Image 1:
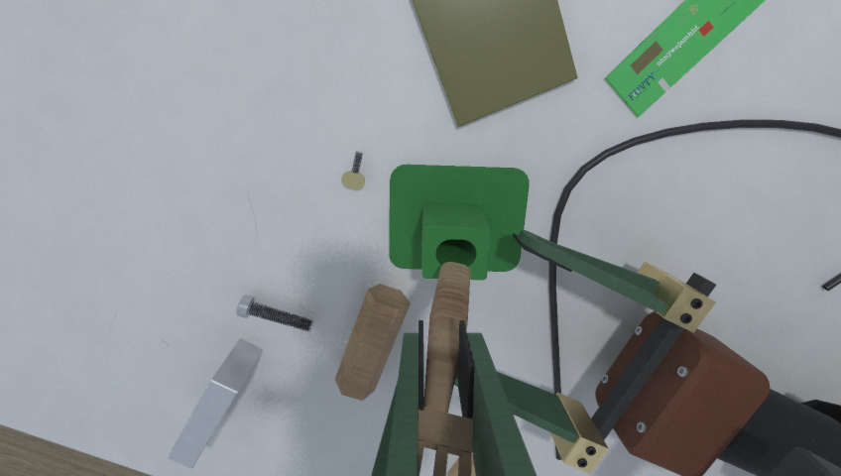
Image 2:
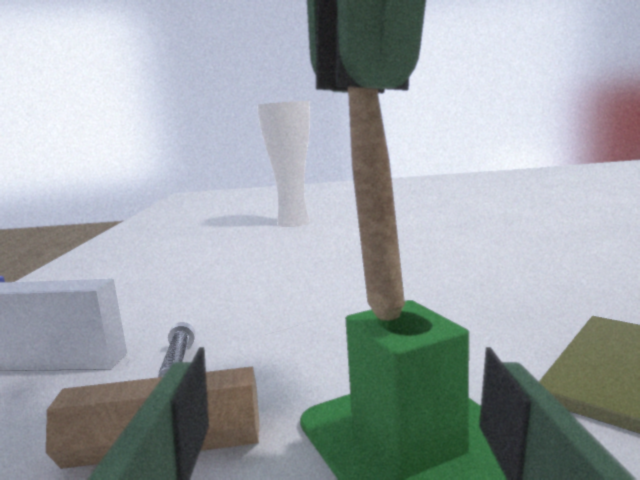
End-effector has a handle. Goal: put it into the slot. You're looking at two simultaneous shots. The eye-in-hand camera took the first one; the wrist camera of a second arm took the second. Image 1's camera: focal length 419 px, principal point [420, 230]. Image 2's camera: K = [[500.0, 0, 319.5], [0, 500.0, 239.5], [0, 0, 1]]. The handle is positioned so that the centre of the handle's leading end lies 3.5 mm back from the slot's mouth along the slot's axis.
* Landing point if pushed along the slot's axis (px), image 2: [387, 327]
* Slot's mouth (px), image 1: [456, 254]

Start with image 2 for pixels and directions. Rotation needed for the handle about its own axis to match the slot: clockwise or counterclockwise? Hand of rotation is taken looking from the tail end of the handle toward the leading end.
Counterclockwise
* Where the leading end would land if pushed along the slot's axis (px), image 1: [455, 265]
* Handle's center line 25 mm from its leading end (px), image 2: [378, 231]
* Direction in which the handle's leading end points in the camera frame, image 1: [0.14, -0.32, 0.94]

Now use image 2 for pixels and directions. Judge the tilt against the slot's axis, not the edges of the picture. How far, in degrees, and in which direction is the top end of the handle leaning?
4° to the left

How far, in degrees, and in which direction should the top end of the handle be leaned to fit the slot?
4° to the right

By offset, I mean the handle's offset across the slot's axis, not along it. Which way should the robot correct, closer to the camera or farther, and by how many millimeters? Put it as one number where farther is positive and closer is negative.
+2.9 mm

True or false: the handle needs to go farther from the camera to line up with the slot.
True

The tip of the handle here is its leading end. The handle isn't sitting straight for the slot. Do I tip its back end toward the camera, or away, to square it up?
Toward

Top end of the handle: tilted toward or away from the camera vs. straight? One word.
away
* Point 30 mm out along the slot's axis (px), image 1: [462, 284]
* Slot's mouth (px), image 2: [403, 322]
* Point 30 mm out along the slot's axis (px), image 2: [400, 224]
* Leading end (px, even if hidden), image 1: [455, 268]
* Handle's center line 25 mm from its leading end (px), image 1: [452, 294]
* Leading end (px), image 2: [387, 316]

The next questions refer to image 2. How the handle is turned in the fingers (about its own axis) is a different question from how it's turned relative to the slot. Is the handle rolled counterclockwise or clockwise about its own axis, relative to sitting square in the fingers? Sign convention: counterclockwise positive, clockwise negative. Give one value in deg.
-10

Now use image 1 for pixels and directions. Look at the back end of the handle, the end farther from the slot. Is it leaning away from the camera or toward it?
Toward it
